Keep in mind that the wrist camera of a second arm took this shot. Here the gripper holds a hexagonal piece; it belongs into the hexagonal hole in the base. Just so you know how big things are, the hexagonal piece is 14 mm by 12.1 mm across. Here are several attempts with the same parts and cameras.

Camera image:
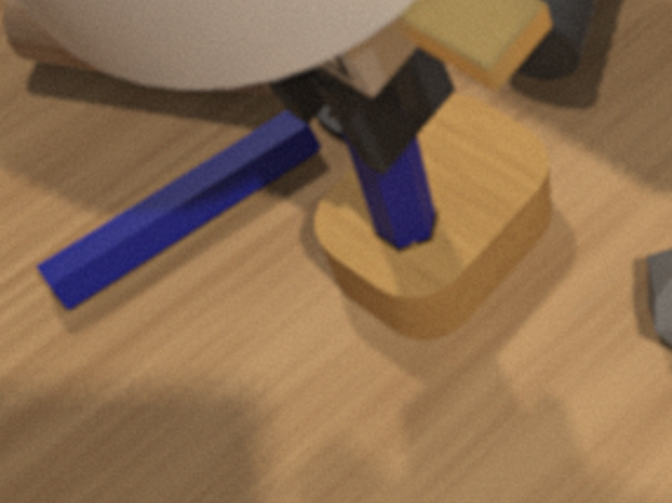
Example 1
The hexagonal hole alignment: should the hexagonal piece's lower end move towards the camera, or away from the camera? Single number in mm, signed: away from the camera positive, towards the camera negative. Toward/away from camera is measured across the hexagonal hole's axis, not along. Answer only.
0.0
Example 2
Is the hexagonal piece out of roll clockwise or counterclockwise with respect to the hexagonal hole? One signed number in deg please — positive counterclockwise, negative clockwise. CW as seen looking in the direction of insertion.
0

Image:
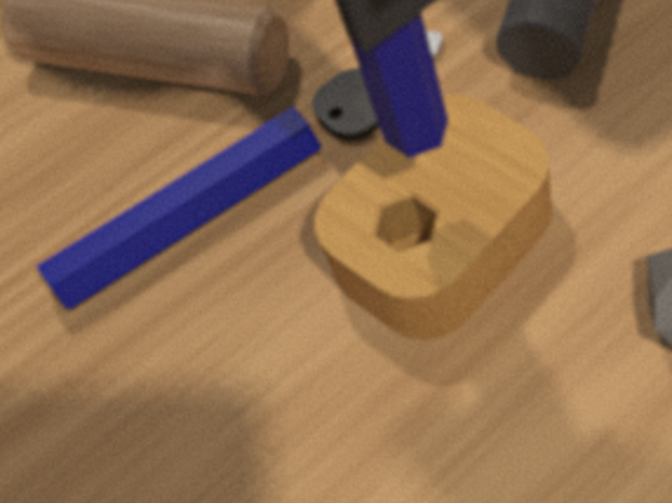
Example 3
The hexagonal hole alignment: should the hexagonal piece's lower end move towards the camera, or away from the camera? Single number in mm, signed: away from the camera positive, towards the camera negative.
-4.5
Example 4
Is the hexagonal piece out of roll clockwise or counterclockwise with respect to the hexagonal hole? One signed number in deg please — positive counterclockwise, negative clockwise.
-1
